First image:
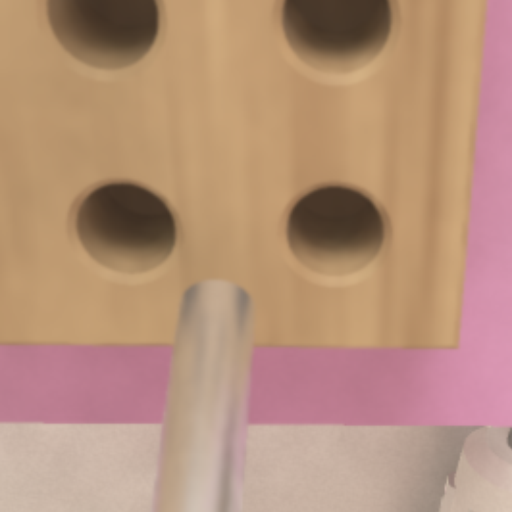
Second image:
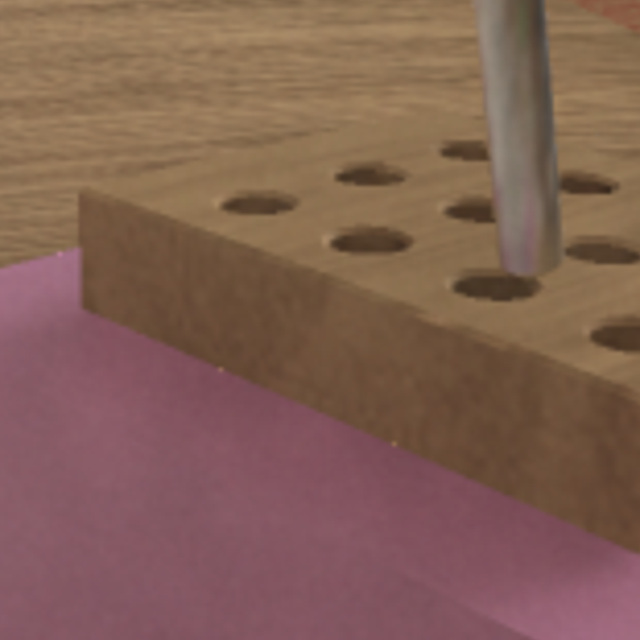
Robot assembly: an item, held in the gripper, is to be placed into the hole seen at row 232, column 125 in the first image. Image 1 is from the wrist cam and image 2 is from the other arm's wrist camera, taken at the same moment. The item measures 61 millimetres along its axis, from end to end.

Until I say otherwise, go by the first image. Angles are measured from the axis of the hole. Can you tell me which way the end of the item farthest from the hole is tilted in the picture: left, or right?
Right

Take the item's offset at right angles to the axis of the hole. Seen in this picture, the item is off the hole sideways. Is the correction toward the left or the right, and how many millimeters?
Toward the left, 9.2 mm

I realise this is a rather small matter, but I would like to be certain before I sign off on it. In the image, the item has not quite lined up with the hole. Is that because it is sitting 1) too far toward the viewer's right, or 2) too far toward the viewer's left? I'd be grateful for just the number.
1

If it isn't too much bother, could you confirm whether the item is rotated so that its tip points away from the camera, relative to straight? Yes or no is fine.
No

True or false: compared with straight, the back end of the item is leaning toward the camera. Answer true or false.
false

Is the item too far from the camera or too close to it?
Too far from the camera, by 1.4 mm.

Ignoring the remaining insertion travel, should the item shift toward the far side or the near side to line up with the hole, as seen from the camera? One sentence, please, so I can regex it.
It should shift toward the near side.

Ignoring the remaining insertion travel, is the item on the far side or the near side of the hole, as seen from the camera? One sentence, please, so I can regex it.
It is on the far side.
